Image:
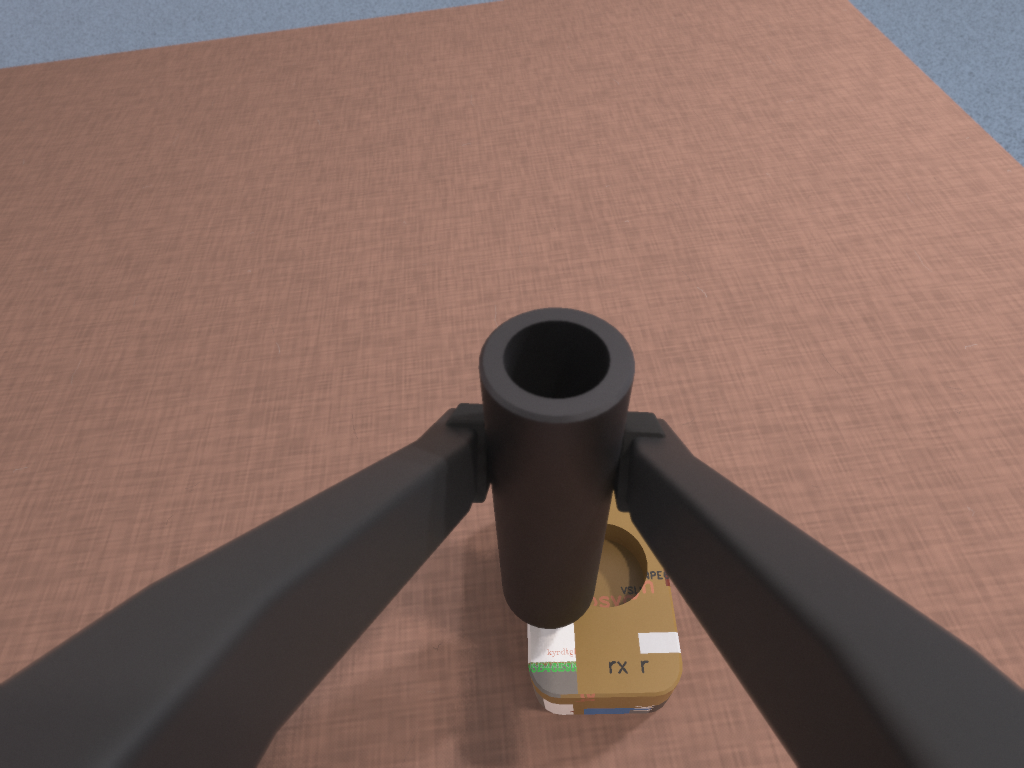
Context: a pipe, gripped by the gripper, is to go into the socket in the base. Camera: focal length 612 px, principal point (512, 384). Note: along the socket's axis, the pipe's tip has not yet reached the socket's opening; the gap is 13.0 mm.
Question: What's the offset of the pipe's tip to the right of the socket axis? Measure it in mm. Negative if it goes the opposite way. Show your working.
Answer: Bottom at (548, 581), socket at (603, 563)
Gap along the axis ≈ 13.0 mm
Pushed straight in, it lands at (550, 595)
Its miss has a component of 53.7 px to the left
Scale that way ≈ 3.09 px/mm
Offset = 53.7 / 3.09 = 17.4 mm
So: -17.4
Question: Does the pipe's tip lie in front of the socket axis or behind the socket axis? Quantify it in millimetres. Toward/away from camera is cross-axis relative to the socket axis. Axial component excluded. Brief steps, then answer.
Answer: Bottom at (548, 581), socket at (603, 563)
Gap along the axis ≈ 13.0 mm
Pushed straight in, it lands at (550, 595)
Its miss has a component of 33.9 px toward the viewer
Scale that way ≈ 3.04 px/mm
Offset = 33.9 / 3.04 = 11.2 mm
So: 11.2 mm in front
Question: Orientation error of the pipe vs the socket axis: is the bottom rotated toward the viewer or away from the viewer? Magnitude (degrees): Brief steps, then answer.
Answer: If it were straight, the pipe would be seen about 19° from end-on
It's seen about 23° from end-on
Its back end leans 23 - 19 = 4° away from the viewer, so its bottom points toward the viewer
So: 4 degrees toward
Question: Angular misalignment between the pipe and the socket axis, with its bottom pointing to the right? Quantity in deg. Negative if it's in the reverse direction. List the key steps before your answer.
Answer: Bottom at (548, 581)
50 mm back along its center line: (551, 498)
If it were straight, that would be at (540, 510)
The difference has a component of 10.5 px to the right
At about 4.15 px/mm, that's 10.5 / 4.15 = 2.5 mm
Its back end leans asin(2.5 / 50) = 3° that way, so its bottom points to the left
So: -3
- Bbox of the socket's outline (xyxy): [560, 523, 647, 607]
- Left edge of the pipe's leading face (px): (502, 579)
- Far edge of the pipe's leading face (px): (549, 539)
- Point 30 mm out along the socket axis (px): (607, 525)
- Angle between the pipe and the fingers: 53 degrees
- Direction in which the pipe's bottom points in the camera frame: [0.03, 0.65, 0.76]
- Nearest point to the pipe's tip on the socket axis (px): (604, 548)
